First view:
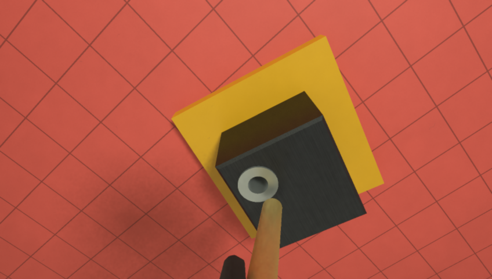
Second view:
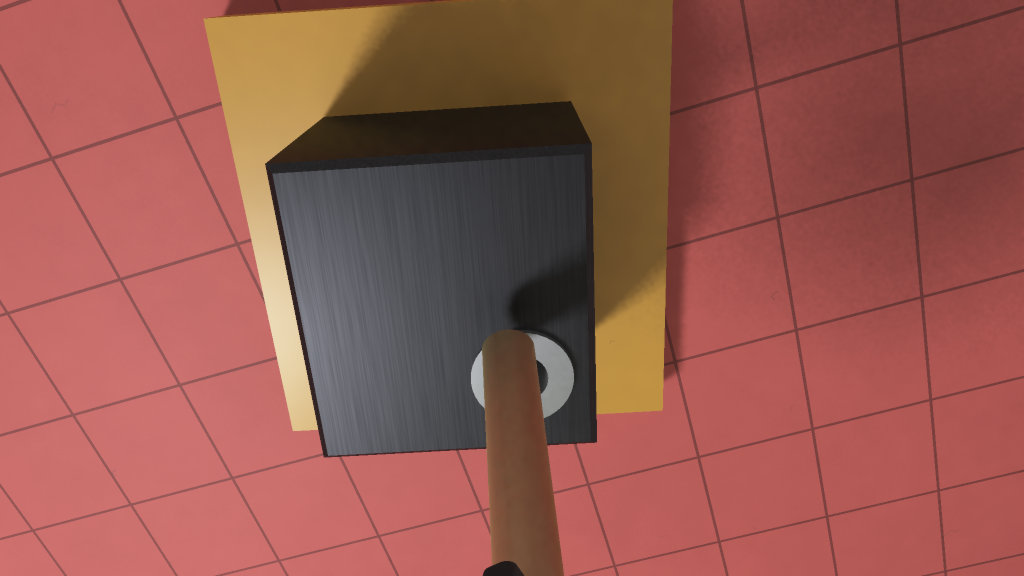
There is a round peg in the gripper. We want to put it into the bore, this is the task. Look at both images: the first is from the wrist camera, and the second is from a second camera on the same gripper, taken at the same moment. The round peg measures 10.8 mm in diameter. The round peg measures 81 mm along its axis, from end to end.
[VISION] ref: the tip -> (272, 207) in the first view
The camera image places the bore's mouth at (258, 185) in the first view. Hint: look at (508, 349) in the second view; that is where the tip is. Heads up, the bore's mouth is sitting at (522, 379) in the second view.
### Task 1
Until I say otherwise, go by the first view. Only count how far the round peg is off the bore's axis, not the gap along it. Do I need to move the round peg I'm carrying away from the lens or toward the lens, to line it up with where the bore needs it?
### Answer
I need to move it toward the lens.
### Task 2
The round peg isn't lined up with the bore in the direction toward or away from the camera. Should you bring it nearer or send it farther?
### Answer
Nearer
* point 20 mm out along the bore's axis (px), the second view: (524, 431)
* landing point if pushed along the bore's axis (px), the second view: (508, 331)
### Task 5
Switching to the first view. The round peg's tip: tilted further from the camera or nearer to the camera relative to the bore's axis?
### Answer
further
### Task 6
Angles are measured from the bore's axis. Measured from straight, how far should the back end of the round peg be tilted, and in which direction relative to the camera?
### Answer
13°, away from the camera
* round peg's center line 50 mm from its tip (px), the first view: (264, 263)
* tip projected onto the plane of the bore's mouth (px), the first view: (271, 199)
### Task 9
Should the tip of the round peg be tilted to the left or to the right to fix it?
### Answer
The tip should be tilted to the left.
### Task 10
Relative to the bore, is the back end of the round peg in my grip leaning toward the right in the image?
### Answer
No
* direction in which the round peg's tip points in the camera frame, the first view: [0.15, -0.20, 0.97]
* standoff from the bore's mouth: 8 mm
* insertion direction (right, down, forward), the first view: [-0.01, -0.40, 0.92]
